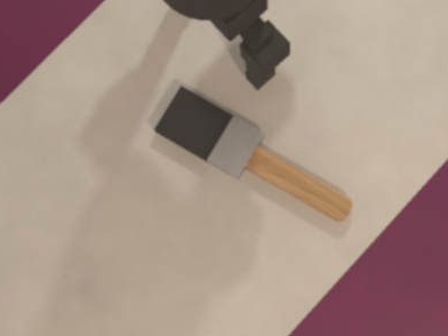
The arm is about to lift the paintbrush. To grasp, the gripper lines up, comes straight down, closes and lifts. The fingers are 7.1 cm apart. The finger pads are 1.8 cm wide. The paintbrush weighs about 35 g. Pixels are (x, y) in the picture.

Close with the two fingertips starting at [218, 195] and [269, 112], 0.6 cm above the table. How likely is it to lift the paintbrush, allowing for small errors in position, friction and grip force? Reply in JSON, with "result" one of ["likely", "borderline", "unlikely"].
{"result": "likely"}
